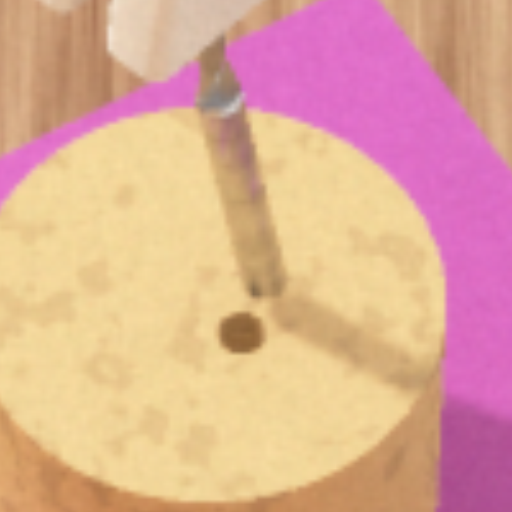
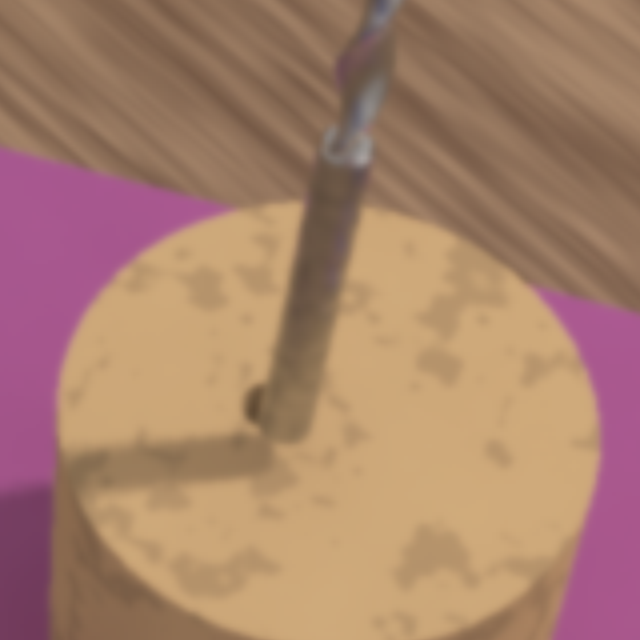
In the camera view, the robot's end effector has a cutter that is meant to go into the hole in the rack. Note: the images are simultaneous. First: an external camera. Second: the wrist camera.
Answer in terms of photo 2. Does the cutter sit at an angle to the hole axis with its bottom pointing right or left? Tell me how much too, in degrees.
Left, 3°

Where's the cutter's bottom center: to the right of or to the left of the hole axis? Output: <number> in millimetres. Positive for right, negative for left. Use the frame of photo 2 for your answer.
+1

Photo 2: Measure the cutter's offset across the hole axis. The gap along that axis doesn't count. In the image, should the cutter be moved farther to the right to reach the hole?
No

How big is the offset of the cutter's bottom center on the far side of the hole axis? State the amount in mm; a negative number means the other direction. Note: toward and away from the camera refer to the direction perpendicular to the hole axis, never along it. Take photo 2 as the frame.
-3

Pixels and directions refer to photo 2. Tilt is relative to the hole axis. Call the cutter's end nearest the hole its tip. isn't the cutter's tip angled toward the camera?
yes

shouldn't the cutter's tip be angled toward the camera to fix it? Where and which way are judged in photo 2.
no
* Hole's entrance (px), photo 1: [242, 333]
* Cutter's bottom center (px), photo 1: [265, 282]
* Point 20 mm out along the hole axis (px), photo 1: [242, 154]
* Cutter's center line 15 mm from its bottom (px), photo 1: [233, 157]
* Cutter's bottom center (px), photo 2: [283, 427]
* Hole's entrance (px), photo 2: [269, 405]
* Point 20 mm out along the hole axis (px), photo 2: [297, 185]
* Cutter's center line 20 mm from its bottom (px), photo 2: [341, 171]
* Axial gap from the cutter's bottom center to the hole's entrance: 2 mm
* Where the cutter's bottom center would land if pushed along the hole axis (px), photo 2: [281, 448]
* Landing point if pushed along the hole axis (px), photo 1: [265, 300]

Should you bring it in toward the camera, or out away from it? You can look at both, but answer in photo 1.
In toward the camera

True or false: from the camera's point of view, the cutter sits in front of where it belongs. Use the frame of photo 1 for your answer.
False
